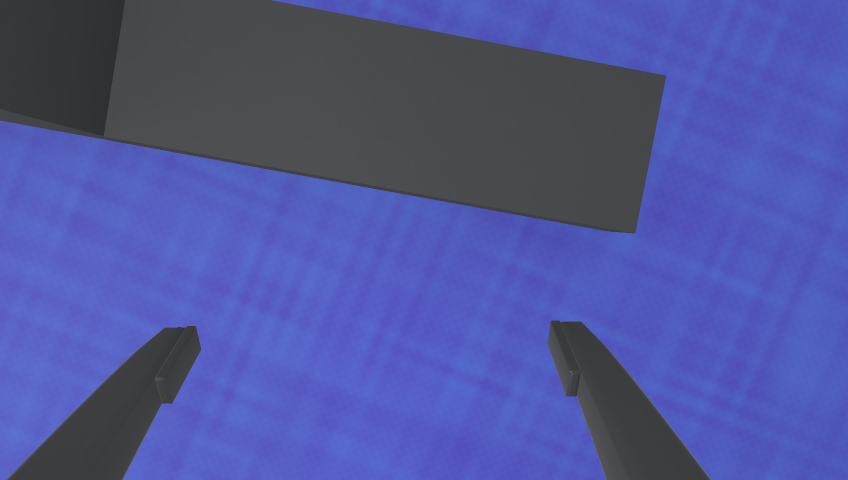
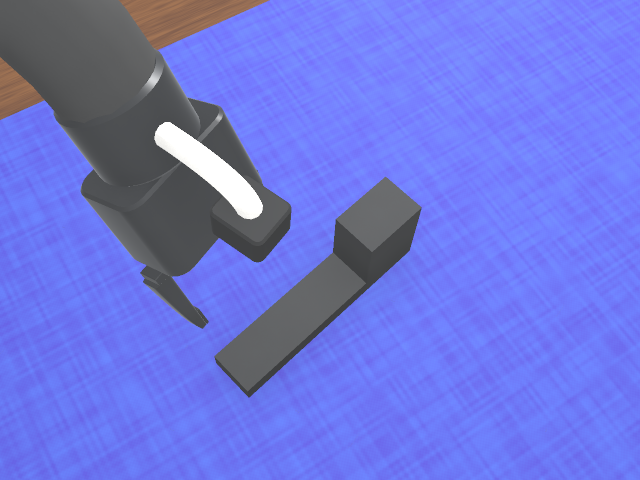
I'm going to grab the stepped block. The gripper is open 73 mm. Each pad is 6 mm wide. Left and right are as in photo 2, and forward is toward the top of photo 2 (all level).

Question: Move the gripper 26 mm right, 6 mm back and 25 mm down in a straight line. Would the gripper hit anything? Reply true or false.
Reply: true
